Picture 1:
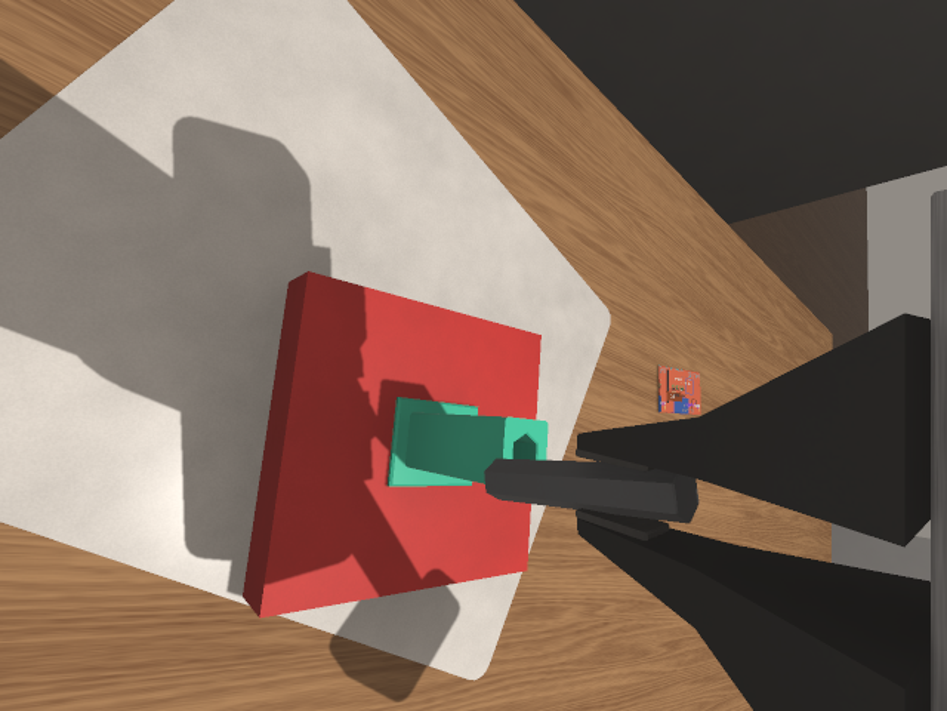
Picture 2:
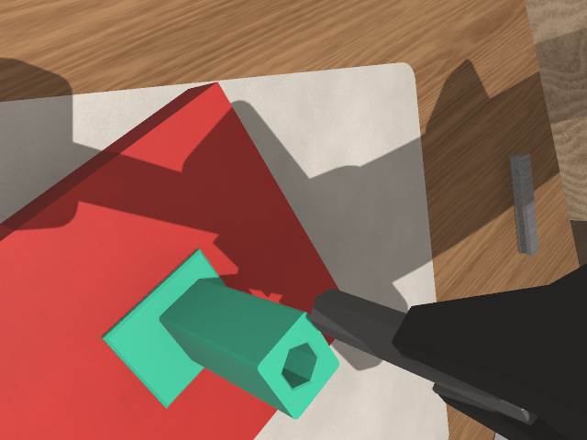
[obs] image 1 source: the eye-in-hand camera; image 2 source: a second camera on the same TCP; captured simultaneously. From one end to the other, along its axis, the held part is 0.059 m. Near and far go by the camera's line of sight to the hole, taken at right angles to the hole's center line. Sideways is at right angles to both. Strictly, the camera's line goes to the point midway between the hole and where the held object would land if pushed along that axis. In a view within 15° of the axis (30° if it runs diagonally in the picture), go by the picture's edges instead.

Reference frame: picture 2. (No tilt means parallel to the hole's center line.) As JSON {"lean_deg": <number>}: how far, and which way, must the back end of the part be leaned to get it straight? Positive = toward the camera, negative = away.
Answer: {"lean_deg": 3}
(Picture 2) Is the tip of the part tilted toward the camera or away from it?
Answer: toward
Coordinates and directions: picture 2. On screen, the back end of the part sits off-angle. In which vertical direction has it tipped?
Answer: Down
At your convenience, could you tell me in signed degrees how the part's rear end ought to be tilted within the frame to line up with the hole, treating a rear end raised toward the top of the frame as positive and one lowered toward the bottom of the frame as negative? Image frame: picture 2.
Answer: +3°
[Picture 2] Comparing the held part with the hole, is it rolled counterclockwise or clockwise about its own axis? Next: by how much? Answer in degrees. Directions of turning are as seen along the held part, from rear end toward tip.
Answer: Counterclockwise, 9°
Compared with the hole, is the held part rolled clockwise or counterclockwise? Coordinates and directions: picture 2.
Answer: Counterclockwise
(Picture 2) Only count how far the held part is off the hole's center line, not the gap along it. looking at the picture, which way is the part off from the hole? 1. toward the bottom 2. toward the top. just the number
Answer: 2
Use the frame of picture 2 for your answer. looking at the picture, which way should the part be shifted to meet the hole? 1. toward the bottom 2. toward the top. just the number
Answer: 1
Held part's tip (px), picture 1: [497, 479]
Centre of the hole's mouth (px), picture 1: [525, 453]
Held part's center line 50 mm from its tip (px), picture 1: [649, 491]
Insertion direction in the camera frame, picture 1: [-0.64, 0.07, 0.77]
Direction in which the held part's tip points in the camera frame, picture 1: [-0.66, 0.14, 0.74]
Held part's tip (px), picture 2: [325, 309]
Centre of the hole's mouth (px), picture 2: [301, 365]
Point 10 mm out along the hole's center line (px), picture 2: [326, 377]
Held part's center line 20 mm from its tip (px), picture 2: [382, 332]
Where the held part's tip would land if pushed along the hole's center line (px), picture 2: [320, 308]
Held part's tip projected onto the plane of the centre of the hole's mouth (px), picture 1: [492, 478]
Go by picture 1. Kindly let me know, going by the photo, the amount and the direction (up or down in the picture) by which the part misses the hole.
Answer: Down, 9.4 mm
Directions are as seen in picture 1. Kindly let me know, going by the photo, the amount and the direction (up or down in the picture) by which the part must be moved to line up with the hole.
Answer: Up, 9.4 mm
